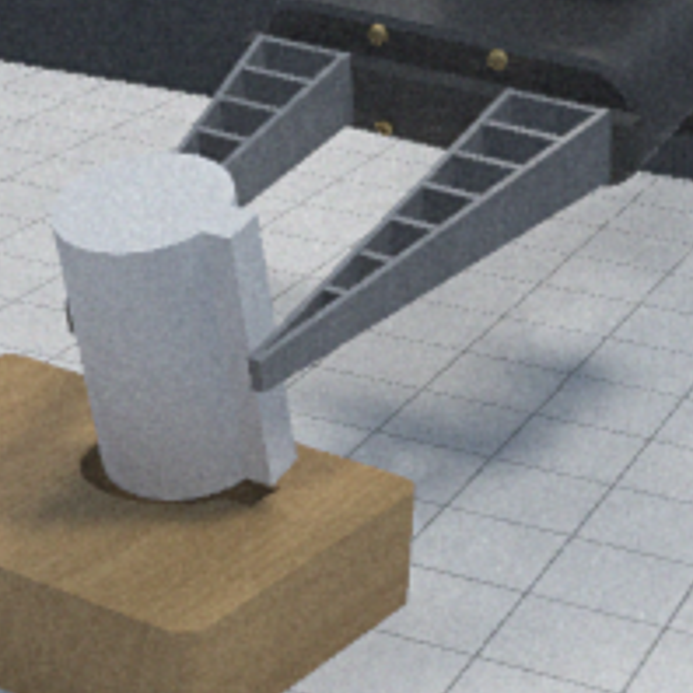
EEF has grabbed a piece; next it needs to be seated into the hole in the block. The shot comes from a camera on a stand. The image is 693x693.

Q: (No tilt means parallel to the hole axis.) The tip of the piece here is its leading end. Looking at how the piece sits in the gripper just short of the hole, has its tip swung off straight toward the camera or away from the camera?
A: Its tip has swung 14° away from the camera.
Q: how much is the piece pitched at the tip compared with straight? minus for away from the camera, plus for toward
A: -14°
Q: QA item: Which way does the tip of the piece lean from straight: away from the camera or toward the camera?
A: The tip leans 14° away from the camera.
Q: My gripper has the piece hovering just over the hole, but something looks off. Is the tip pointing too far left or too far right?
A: Too far right.
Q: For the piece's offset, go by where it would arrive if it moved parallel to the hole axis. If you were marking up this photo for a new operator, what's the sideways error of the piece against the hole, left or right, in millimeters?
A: Right, 4 mm
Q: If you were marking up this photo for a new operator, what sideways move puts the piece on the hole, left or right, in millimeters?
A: Left, 4 mm
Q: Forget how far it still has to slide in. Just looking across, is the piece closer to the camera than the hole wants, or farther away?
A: closer
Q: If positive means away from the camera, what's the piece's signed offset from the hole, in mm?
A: -5 mm
